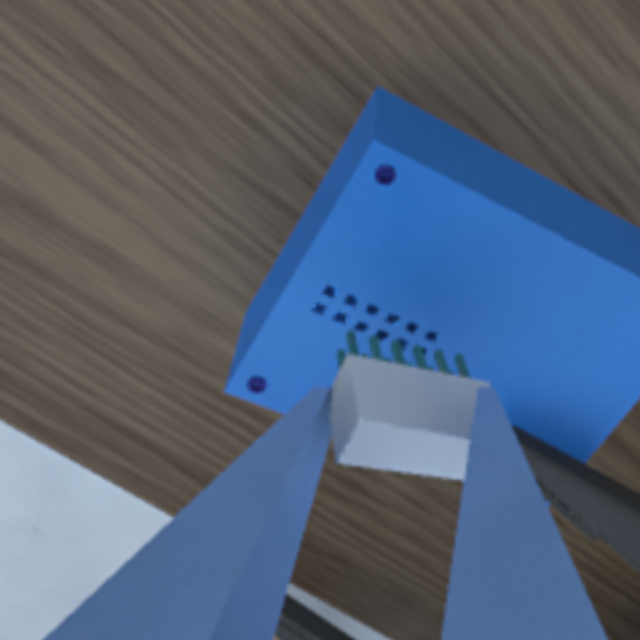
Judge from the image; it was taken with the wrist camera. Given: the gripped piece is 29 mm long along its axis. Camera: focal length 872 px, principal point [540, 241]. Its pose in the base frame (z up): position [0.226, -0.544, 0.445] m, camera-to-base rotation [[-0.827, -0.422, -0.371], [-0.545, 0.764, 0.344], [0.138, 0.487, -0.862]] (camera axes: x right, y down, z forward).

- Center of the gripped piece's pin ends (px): [401, 354]
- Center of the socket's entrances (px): [376, 323]
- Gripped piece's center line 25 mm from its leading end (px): [422, 438]
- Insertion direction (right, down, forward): [-0.14, -0.49, 0.86]
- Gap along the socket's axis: 0.011 m
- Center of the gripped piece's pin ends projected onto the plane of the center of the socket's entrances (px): [401, 325]
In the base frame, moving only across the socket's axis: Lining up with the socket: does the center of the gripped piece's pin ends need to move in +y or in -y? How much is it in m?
+y, 0.002 m
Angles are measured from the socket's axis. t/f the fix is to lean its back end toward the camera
true
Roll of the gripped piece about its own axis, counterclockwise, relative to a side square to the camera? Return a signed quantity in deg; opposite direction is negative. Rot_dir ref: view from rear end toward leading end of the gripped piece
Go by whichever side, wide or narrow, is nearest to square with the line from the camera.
-34
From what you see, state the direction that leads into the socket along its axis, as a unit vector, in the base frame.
[0.00, 0.00, -1.00]
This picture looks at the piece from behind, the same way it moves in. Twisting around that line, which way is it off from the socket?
Counterclockwise.
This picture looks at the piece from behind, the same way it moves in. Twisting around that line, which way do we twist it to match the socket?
Clockwise.
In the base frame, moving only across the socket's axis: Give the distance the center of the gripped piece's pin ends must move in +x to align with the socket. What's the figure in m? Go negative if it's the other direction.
0.005
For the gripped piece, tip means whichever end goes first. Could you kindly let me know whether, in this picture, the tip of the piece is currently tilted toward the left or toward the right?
The tip is tilted toward the left.
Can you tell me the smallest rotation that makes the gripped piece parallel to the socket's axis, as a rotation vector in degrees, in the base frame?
[-1, 10, 0]
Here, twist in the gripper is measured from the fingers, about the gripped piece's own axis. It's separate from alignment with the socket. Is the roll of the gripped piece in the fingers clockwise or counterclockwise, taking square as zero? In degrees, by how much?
Clockwise, 29°
